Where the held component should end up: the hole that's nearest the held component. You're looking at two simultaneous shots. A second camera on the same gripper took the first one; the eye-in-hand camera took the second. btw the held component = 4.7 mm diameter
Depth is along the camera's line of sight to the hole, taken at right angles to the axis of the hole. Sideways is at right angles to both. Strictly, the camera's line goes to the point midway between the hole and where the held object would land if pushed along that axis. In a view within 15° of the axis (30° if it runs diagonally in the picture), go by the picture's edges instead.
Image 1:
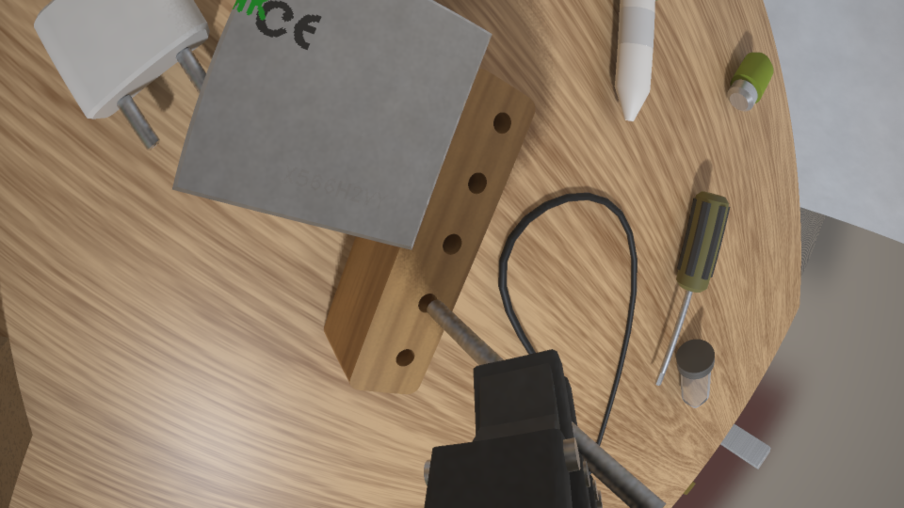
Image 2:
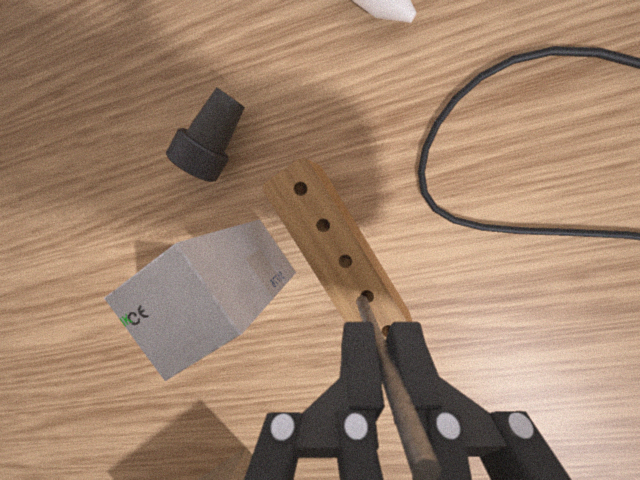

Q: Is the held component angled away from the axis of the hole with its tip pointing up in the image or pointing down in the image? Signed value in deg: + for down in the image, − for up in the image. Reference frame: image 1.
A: -1
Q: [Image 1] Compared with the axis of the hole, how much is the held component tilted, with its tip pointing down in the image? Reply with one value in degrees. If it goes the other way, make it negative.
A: -1
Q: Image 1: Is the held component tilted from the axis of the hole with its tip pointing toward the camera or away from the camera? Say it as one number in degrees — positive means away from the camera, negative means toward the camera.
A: -10
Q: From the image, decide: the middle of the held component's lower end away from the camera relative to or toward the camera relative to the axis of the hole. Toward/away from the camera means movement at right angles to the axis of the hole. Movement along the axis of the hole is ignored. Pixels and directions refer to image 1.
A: toward
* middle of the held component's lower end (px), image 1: (434, 307)
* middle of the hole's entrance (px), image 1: (427, 303)
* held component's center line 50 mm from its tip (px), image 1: (574, 440)
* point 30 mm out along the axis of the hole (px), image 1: (488, 359)
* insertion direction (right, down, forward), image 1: [-0.48, -0.31, 0.82]
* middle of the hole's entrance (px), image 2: (367, 296)
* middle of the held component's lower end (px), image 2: (361, 301)
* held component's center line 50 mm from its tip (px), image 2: (392, 382)
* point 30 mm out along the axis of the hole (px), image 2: (365, 330)
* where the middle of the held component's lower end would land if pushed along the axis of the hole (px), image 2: (362, 295)
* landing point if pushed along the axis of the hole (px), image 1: (424, 298)
